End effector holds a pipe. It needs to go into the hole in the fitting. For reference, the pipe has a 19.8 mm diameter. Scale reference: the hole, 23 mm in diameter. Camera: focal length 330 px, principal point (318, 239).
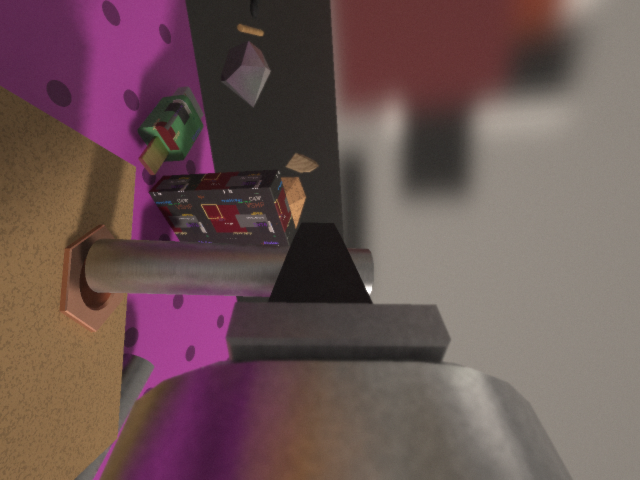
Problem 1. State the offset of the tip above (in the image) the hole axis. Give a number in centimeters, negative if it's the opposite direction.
0.46

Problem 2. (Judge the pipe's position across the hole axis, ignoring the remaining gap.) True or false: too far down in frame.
False

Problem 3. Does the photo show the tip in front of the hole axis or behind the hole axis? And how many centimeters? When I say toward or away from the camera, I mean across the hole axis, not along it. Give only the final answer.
0.52 cm in front

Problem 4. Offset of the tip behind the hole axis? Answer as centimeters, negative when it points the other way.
-0.52

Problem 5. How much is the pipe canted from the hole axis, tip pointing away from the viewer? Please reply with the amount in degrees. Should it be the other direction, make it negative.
-2

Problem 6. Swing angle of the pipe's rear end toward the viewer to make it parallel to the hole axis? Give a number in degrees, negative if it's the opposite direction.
2

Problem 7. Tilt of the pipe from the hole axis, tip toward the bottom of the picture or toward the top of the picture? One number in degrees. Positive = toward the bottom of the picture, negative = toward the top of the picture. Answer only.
-1
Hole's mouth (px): (100, 277)
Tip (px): (101, 265)
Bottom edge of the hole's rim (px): (98, 308)
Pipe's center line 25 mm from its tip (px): (171, 267)
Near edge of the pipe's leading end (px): (85, 264)
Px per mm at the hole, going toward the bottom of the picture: 2.6
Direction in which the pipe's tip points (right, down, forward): [-1.00, -0.04, -0.08]
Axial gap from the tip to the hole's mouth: 0.29 cm
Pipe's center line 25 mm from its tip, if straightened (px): (170, 266)
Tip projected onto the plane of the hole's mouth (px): (93, 265)
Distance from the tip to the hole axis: 0.69 cm
